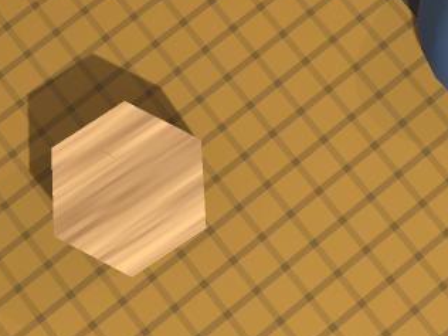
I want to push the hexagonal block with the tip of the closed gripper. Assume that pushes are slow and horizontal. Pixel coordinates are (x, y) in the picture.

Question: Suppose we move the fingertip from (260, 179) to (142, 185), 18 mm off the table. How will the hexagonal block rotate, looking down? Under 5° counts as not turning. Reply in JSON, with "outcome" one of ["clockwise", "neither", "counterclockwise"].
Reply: {"outcome": "neither"}

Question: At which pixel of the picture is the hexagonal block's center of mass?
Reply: (132, 185)

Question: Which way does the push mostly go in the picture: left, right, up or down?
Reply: left
